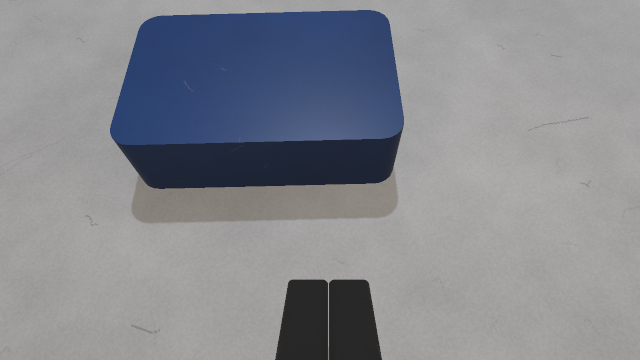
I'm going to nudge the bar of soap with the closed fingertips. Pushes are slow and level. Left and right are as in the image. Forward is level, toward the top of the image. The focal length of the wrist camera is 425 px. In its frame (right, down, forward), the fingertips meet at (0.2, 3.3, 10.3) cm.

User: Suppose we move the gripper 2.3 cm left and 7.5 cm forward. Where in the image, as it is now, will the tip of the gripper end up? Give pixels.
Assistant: (258, 85)

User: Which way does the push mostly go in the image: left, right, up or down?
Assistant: up

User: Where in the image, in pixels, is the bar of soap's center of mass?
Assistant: (265, 97)

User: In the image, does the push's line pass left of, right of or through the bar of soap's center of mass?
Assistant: Through it

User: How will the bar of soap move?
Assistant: It slides along with almost no turn.

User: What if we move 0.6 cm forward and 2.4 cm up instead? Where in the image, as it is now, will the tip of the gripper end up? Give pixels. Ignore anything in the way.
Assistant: (328, 257)

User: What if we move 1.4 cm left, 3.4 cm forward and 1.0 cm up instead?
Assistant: (275, 177)

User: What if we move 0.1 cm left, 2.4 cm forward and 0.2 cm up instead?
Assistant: (323, 220)
